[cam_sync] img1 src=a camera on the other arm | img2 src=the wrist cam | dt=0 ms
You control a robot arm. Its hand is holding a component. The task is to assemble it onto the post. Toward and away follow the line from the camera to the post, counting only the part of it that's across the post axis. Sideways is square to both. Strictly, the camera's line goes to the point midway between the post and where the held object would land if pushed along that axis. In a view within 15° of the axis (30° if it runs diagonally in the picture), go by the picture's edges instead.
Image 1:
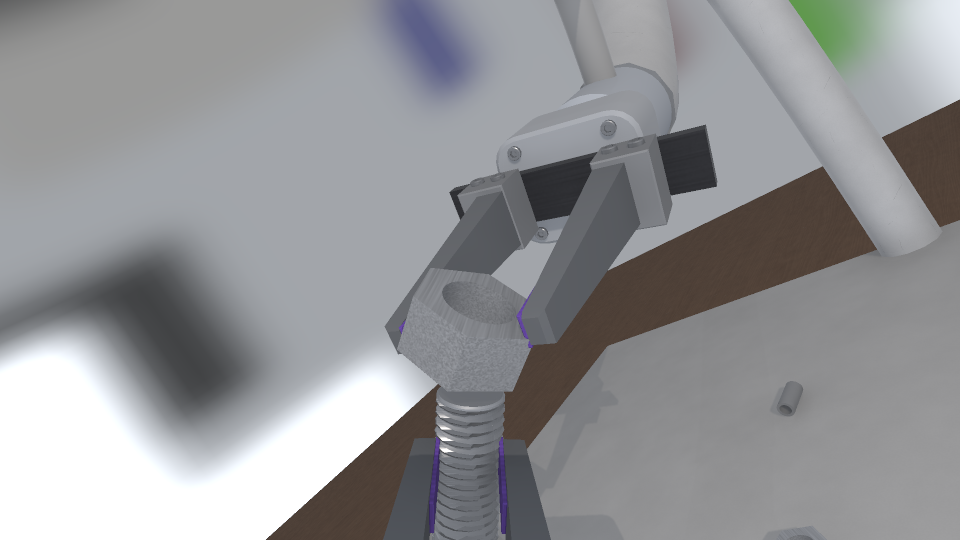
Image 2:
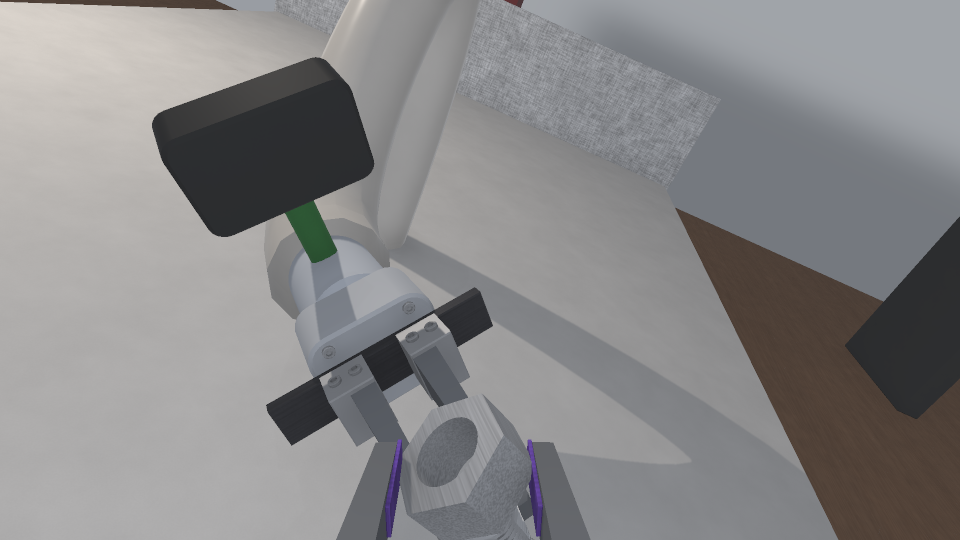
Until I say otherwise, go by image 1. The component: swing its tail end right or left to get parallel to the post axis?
left
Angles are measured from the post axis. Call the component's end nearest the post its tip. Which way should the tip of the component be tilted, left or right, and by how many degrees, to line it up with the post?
Right, 15 degrees
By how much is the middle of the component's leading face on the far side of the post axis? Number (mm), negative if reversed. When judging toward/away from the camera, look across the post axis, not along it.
0.3
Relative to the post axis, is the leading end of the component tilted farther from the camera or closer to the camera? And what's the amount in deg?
13 deg farther
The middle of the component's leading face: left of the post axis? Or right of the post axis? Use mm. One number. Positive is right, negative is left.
-2.6
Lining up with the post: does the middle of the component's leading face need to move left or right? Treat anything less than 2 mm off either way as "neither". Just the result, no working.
right
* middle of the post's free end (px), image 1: [470, 391]
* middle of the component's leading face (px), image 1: [460, 352]
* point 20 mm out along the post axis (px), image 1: [474, 306]
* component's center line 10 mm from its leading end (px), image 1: [474, 315]
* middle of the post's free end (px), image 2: [481, 506]
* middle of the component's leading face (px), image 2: [481, 481]
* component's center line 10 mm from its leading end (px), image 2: [456, 459]
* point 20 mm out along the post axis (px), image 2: [458, 461]
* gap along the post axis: 9.0 mm
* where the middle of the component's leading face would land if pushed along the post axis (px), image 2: [491, 500]
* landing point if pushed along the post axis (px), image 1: [459, 391]
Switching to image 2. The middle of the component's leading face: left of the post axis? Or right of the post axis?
right
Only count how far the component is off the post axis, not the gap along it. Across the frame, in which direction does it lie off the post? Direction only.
right
